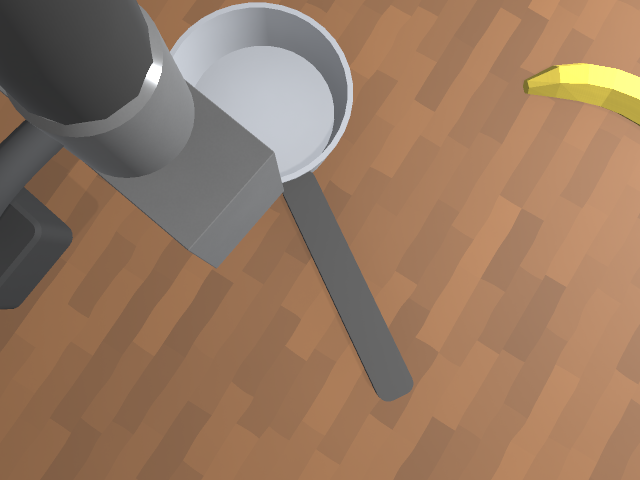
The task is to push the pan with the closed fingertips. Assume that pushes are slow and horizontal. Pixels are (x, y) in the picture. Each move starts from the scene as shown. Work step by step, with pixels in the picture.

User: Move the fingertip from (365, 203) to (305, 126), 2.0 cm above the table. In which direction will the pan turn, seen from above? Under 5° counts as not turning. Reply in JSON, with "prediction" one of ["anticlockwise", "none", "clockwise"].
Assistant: Center of mass: (268, 126)
Looking along the push, its line passes 1.8 cm right of the center of mass.
Pushing on the right turns it counterclockwise.
Answer: {"prediction": "anticlockwise"}

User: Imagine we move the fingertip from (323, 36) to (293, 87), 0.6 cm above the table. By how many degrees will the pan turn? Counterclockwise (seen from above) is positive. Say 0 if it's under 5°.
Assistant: Center of mass: (268, 126)
Looking along the push, its line passes 0.1 cm right of the center of mass.
That leaves almost no lever to turn it.
Answer: 0
